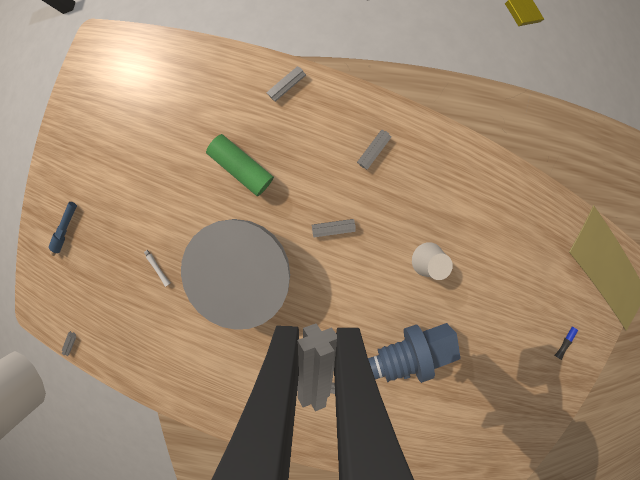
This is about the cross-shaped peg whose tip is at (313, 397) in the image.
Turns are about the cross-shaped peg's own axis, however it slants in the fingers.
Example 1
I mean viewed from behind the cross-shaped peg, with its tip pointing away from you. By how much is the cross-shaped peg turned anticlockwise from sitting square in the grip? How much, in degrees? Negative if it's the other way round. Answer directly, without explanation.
28

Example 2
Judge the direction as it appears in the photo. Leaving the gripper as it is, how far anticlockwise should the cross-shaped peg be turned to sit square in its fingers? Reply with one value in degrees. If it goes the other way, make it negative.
-28

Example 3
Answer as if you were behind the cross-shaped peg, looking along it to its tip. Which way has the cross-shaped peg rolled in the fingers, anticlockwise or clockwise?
anticlockwise

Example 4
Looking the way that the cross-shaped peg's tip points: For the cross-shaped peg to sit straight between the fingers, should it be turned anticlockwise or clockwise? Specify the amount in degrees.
clockwise, 28°
